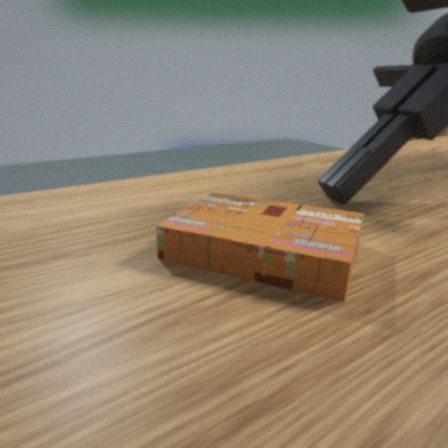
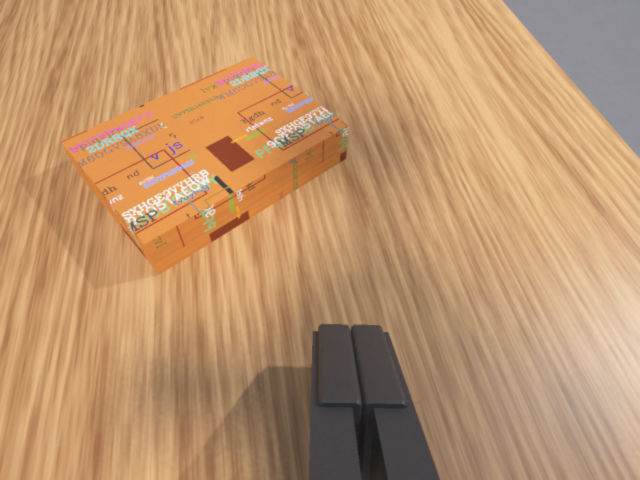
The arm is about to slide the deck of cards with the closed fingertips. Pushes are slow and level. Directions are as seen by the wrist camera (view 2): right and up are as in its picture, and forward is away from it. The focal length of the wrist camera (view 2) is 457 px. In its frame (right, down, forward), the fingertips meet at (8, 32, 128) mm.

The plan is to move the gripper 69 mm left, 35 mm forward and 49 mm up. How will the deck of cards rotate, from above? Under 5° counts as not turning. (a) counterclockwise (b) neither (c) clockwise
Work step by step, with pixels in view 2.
The push goes from (349, 355) to (147, 192).
In view 2, it goes mostly left.
The center of mass is at (212, 150).
The push's line passes below the center of mass.
Pushing left, below the center of mass, turns it clockwise.
Answer: c
